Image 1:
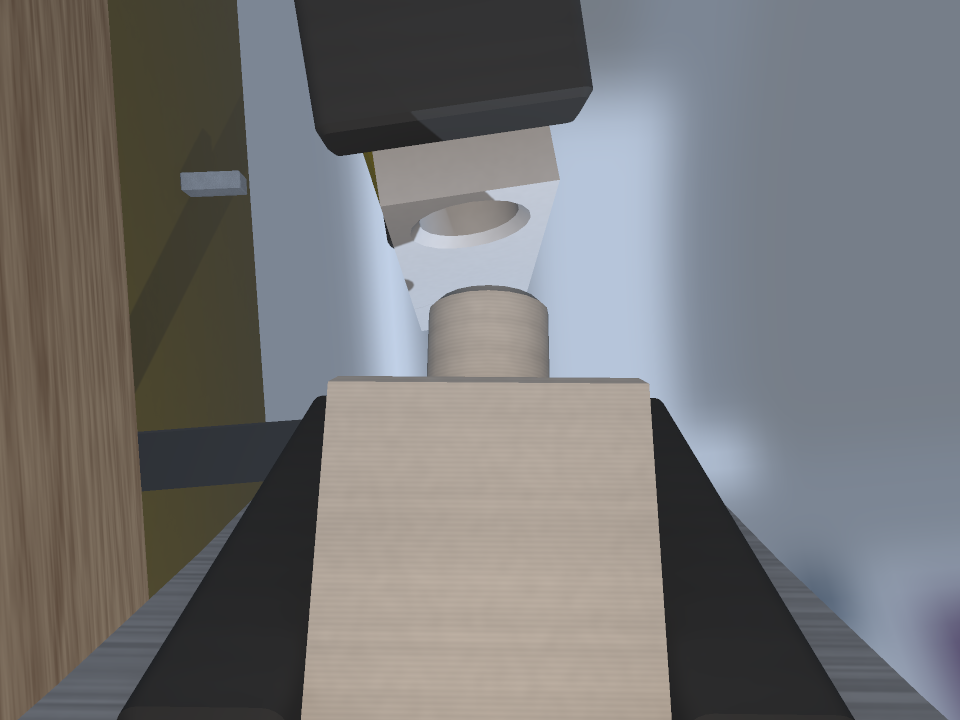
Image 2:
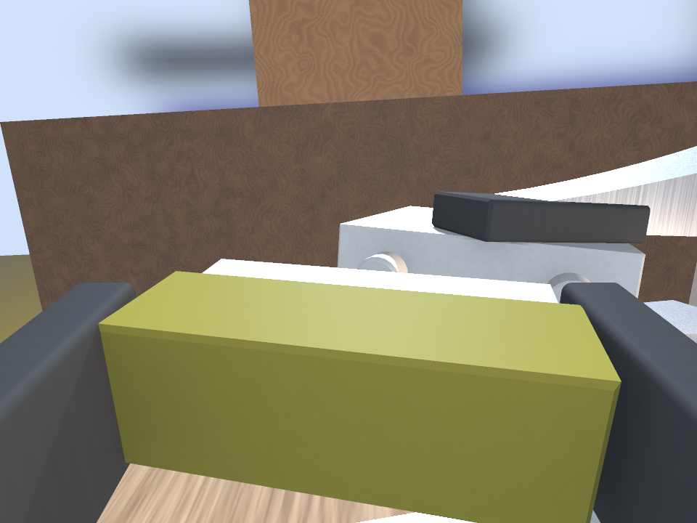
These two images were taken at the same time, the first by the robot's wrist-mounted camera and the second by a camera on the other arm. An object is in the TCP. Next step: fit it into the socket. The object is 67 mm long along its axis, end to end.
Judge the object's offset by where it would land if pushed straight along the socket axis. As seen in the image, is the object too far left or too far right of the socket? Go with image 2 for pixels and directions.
Too far right
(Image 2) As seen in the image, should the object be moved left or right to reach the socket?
Left
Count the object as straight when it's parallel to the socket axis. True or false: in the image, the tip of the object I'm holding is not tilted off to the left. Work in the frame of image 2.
False
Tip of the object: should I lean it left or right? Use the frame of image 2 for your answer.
Right.
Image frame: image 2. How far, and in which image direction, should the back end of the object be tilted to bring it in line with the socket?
9° to the left
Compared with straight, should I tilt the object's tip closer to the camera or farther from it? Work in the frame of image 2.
Farther from the camera.
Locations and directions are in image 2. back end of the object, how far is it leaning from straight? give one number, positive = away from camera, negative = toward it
+9°
